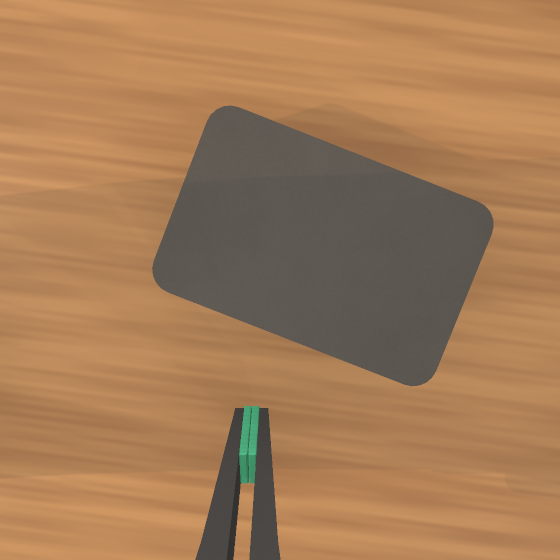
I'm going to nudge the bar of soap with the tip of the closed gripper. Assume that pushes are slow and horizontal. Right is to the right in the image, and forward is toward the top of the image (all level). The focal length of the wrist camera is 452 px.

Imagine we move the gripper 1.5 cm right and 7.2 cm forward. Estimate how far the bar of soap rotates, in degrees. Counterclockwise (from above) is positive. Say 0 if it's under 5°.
-24

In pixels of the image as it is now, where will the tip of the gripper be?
(296, 207)

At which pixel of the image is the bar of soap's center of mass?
(318, 248)
